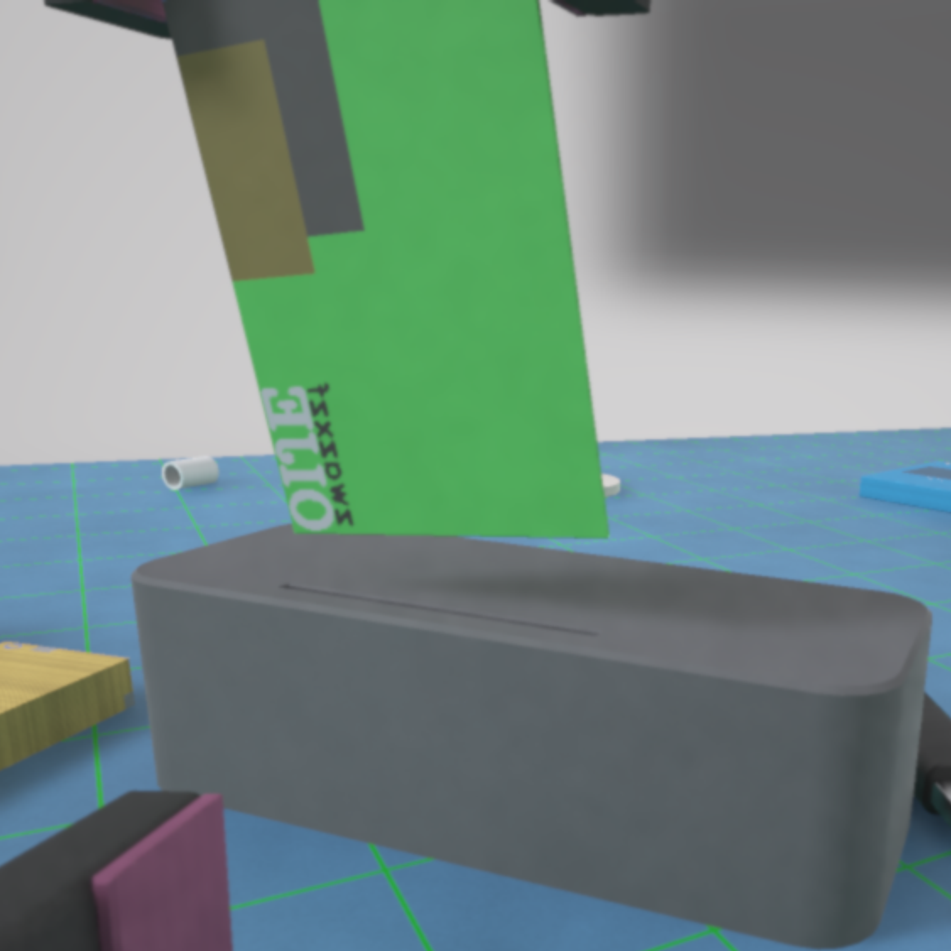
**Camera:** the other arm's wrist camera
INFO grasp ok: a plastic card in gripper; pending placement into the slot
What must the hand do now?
Swing the plastic card's upper end 8.5 degrees to the right and 2.2 degrees away from the viewer, pivoting on its leading end. Shift the plastic card 1.8 mm to the left and 2.6 mm away from the viewer. Then guide it straight in.

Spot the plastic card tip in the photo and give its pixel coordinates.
(442, 535)

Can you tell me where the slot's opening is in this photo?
(432, 608)

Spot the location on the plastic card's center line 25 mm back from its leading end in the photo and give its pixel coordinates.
(409, 363)

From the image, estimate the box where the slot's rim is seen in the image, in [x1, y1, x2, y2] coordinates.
[282, 583, 598, 635]

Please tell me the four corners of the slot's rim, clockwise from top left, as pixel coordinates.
(282, 587), (290, 583), (598, 631), (592, 635)

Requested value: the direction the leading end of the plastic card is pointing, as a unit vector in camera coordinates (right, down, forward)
[0.10, 0.93, 0.36]

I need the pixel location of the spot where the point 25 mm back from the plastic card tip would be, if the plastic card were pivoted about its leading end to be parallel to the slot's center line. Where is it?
(436, 361)

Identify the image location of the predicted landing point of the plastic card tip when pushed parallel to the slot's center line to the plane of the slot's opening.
(445, 612)
